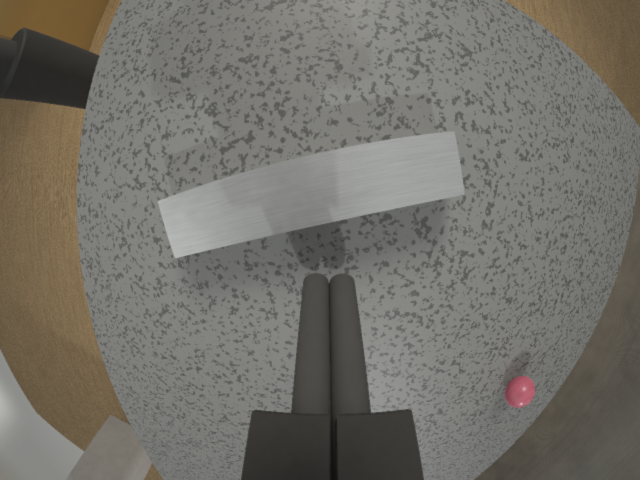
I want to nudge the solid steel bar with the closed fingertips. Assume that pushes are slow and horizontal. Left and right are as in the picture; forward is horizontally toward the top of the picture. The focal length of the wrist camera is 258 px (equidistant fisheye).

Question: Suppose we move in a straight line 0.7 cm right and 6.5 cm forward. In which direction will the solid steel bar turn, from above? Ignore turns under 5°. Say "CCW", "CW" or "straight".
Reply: CCW

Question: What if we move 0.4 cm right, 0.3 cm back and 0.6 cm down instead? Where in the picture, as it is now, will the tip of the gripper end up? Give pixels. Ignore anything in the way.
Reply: (334, 286)

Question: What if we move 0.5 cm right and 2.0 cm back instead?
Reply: (336, 316)

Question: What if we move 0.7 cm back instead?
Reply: (328, 297)
